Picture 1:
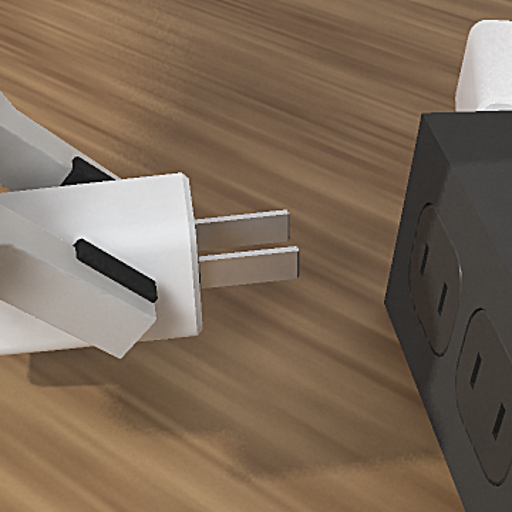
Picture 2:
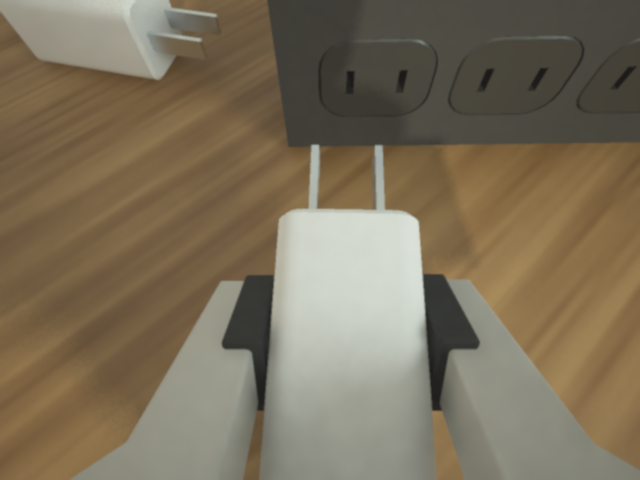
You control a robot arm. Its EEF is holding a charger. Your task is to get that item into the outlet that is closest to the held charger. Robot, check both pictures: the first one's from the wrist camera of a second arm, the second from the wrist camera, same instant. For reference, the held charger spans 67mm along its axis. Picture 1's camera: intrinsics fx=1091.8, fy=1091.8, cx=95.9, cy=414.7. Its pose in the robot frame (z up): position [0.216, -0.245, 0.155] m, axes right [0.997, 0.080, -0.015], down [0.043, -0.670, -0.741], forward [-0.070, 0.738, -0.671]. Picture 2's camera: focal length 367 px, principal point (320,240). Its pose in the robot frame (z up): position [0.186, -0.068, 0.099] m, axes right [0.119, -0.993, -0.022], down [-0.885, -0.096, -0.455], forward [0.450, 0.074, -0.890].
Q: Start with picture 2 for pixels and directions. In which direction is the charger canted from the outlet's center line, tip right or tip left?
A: Right
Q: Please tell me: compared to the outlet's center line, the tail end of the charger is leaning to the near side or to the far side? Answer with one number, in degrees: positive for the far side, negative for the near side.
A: 6
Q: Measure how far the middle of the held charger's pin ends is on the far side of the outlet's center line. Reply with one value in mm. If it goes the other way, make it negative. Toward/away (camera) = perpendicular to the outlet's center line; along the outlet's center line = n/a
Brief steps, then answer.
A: Picture 2: tip at (346,152), outlet at (375,82)
Picture 1: tip at (294,243), outlet at (433,279)
Let g be the gap along the axis, d the offset away from picture 2's camera, and s the offset to the right in picture 2
s ≈ -7.7 mm
In picture 2 it looks 12.5 mm out along the axis: 0.65 g + 0.76 d + 0.05 s = 12.5
In picture 1 it looks 25.4 mm out along the axis: 0.95 g + 0.15 d - 0.28 s = 25.4
Solving: g = 25.2 mm, d = -4.6 mm
=> -4.6
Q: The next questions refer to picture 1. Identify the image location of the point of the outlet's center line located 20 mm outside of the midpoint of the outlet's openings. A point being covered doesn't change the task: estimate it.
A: (327,282)
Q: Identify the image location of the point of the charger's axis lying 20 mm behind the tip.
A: (189,254)
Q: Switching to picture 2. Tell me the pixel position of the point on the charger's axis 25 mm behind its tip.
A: (345,267)
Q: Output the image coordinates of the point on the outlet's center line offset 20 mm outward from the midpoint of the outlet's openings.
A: (381,144)
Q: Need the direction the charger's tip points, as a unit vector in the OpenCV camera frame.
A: [0.03, -0.93, 0.36]
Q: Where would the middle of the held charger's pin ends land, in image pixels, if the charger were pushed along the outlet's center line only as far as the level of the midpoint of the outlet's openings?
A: (343,70)
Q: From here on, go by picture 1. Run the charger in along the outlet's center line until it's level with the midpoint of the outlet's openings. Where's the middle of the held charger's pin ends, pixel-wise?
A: (425,239)
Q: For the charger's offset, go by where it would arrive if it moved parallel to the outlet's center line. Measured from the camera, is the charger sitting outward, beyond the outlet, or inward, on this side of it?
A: Outward
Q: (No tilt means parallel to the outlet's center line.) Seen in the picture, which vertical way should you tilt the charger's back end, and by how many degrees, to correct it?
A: Up, 4°
